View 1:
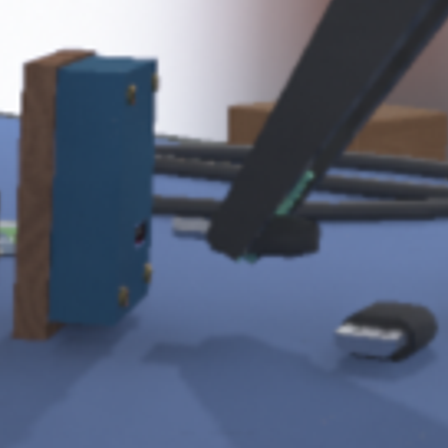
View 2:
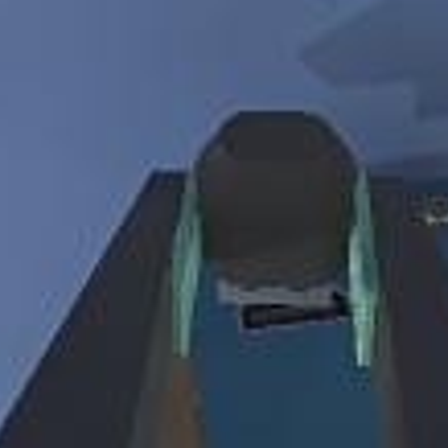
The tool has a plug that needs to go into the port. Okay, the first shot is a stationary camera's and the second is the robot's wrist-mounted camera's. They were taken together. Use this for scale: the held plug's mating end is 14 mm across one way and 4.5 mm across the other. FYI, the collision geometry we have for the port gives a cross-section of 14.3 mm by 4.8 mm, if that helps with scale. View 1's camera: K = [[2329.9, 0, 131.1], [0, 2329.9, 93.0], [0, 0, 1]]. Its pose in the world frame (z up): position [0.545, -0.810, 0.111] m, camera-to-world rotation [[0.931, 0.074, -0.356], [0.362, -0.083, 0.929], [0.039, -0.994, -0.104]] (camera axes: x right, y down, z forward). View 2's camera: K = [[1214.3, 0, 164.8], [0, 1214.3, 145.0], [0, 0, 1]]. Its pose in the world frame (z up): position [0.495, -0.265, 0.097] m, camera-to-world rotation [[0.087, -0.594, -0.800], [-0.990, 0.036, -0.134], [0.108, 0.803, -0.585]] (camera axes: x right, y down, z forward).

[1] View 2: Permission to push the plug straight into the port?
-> No. Roll the plug 10.6° counterclockwise, as seen from its rear end. Move the plug 2 mm right and 2 mm to the far side. Then guide it straight in.
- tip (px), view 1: [177, 228]
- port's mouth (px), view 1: [140, 233]
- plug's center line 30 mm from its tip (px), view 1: [303, 237]
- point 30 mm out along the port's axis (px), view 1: [267, 242]
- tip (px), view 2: [274, 289]
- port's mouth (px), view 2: [293, 307]
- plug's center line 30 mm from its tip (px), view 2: [275, 154]
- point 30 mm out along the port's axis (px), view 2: [292, 182]
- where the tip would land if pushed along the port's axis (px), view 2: [275, 319]
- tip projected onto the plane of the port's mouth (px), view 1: [142, 225]

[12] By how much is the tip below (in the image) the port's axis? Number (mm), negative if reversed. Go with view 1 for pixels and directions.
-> -2

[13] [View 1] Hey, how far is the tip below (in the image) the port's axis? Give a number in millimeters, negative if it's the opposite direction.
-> -2
